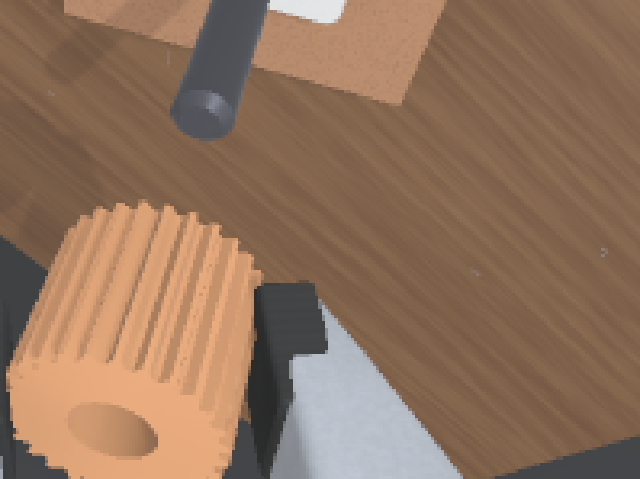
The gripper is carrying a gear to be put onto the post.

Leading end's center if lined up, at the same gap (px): x=163, y=233
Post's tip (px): x=200, y=123
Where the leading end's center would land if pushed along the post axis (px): x=196, y=167
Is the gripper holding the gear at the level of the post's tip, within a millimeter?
No
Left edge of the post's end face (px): x=180, y=116
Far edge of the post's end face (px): x=195, y=138
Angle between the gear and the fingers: 19.5°
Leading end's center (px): x=160, y=278
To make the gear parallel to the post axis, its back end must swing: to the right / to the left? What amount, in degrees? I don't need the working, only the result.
0.0°
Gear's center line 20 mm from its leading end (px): x=118, y=410
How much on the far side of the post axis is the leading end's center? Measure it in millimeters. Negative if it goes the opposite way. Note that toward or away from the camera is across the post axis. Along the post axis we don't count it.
8.0
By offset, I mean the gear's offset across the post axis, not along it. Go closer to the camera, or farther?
Closer.
